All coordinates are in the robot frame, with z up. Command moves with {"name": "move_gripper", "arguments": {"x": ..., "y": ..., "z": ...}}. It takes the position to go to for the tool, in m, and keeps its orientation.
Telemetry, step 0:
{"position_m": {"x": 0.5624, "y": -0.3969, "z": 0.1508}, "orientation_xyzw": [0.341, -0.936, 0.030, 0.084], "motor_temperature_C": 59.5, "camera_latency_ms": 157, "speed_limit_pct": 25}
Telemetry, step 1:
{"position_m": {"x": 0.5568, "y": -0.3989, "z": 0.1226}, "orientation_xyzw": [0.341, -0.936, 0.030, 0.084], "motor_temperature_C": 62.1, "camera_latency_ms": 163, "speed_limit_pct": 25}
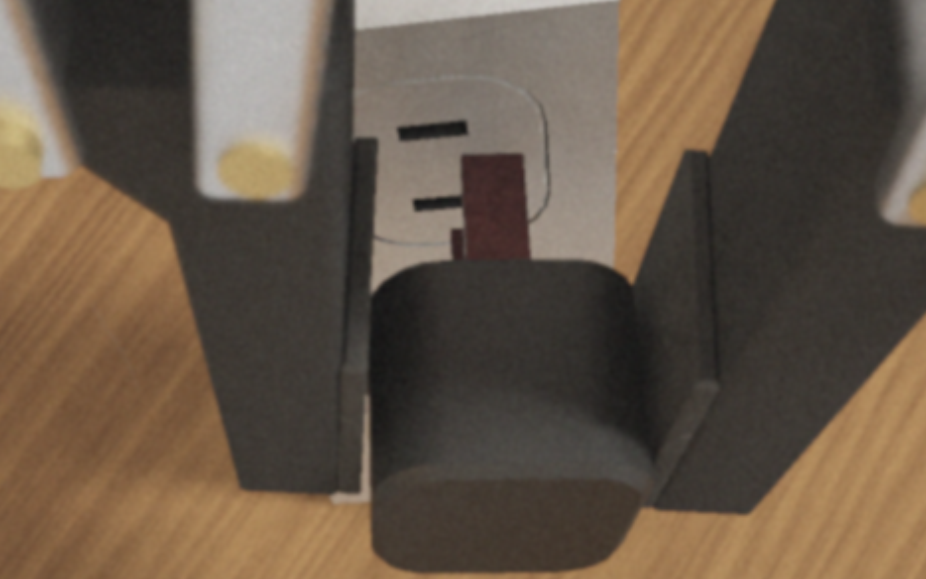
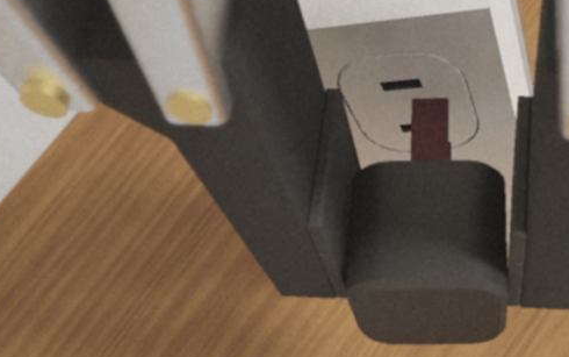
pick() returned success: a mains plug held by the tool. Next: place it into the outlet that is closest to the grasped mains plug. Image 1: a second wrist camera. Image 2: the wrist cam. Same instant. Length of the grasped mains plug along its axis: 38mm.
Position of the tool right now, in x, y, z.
{"x": 0.5568, "y": -0.3989, "z": 0.1226}

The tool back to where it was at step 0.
{"name": "move_gripper", "arguments": {"x": 0.5624, "y": -0.3969, "z": 0.1508}}
